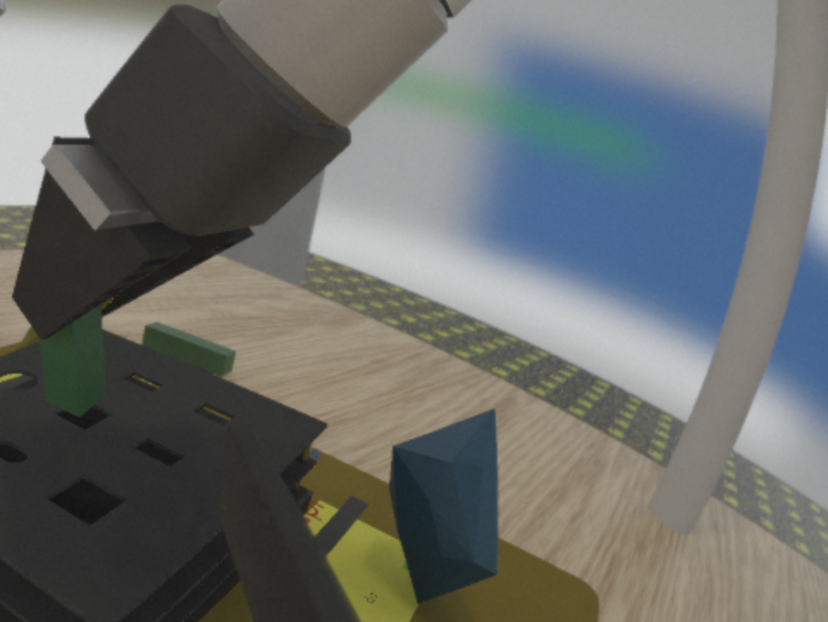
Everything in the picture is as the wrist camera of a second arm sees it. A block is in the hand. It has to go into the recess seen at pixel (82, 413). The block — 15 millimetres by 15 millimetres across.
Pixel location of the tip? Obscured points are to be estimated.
(76, 400)
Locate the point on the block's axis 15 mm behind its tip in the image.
(73, 365)
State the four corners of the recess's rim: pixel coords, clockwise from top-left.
(54, 412), (80, 398), (111, 413), (84, 428)
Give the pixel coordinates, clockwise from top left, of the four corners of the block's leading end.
(49, 403), (73, 384), (102, 396), (79, 416)
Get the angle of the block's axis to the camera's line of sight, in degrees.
52.5
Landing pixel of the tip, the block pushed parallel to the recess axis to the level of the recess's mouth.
(73, 433)
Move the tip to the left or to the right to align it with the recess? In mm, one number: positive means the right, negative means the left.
2.9
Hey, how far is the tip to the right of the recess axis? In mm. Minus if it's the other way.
-2.9
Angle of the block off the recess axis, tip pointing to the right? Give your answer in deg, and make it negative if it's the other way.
7.0
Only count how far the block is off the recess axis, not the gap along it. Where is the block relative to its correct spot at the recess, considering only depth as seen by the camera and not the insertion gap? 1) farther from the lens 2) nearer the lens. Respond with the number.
2
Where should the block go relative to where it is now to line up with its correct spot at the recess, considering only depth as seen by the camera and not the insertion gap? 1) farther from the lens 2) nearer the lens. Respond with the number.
1
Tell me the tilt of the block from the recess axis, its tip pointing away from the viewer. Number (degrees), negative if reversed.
8.6
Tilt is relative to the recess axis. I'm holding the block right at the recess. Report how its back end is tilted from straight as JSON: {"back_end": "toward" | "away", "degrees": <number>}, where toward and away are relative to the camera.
{"back_end": "toward", "degrees": 8.6}
